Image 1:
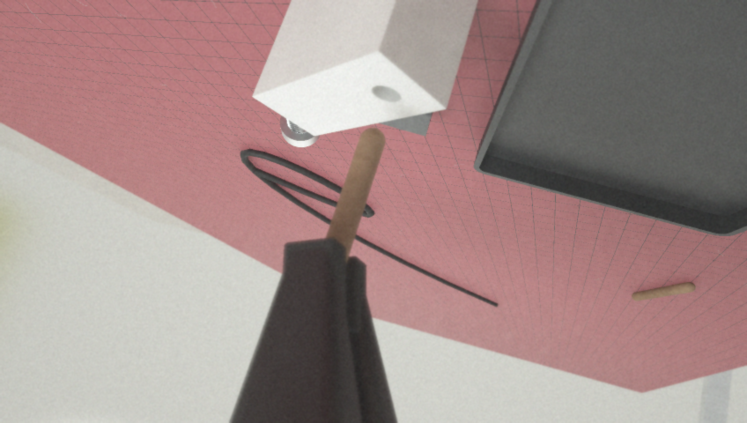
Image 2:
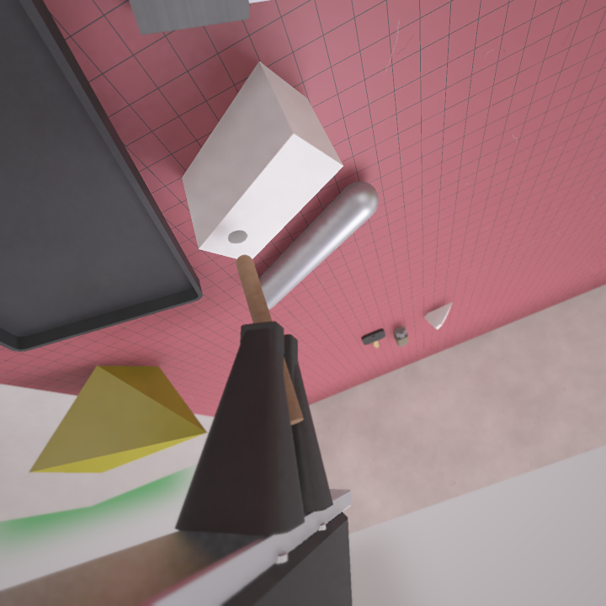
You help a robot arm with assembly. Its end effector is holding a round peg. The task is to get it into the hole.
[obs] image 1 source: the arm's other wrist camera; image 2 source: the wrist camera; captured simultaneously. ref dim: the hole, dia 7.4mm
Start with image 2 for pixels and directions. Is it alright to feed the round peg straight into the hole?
Yes. It's lined up and straight, so guide it straight in.
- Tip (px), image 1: [376, 129]
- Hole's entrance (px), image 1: [386, 94]
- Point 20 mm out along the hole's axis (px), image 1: [361, 168]
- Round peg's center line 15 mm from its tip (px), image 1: [357, 186]
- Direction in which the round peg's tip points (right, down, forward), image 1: [0.29, -0.92, 0.27]
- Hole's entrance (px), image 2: [237, 237]
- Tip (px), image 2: [242, 256]
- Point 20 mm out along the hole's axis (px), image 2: [250, 280]
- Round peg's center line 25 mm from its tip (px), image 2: [260, 315]
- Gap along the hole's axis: 9.4 mm
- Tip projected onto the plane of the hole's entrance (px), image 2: [236, 236]
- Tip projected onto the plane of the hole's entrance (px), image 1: [387, 95]
